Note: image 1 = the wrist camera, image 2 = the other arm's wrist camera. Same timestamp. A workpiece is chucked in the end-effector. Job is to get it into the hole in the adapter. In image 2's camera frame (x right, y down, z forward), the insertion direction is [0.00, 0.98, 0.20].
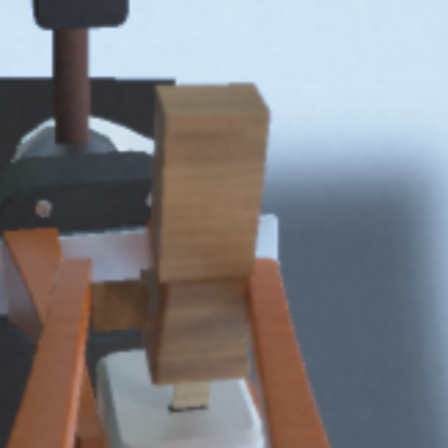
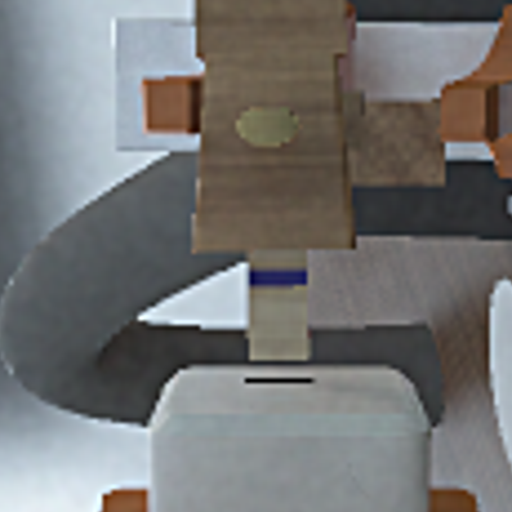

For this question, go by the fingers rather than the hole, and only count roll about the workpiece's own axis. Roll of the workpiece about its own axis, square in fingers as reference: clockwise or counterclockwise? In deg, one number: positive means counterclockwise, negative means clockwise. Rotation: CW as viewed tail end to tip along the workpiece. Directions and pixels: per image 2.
9
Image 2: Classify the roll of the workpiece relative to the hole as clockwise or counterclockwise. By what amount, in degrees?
1° clockwise
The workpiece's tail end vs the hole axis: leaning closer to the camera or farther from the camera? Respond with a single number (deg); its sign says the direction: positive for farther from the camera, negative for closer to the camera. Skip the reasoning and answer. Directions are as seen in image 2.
2
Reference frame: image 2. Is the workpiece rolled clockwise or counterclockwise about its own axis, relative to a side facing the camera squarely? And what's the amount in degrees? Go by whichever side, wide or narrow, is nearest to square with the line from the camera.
Can't tell exactly from this view: somewhere between 26° clockwise and 9° counterclockwise. A closer look or another angle would help.
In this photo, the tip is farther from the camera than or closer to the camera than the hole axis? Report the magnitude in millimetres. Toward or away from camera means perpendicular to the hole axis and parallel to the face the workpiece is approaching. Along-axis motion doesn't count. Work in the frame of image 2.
1.5 mm farther
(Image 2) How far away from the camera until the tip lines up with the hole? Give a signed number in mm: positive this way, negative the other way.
-1.5
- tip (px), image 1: (190, 405)
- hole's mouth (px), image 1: (187, 407)
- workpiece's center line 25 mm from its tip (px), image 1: (198, 290)
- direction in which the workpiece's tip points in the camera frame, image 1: [-0.06, 0.85, 0.52]
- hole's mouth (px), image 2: (279, 380)
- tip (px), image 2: (278, 360)
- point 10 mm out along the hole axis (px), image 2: (279, 284)
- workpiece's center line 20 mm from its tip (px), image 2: (274, 166)
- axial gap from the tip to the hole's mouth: 1.9 mm
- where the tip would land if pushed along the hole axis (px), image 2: (278, 377)
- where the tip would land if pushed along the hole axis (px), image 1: (190, 413)
